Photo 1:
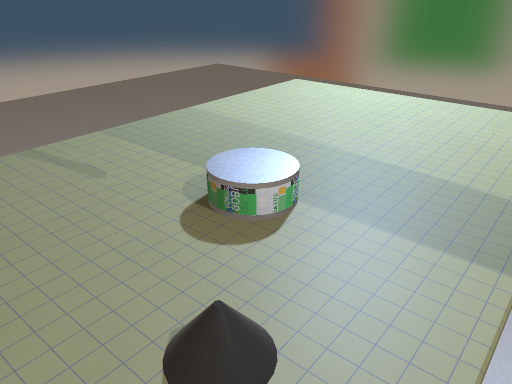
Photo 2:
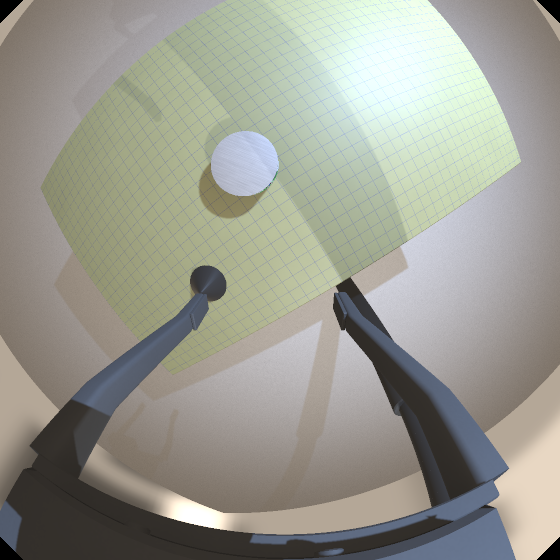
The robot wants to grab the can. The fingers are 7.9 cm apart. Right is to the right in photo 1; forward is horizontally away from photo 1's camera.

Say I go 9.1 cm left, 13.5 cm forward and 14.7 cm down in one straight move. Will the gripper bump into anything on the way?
No.
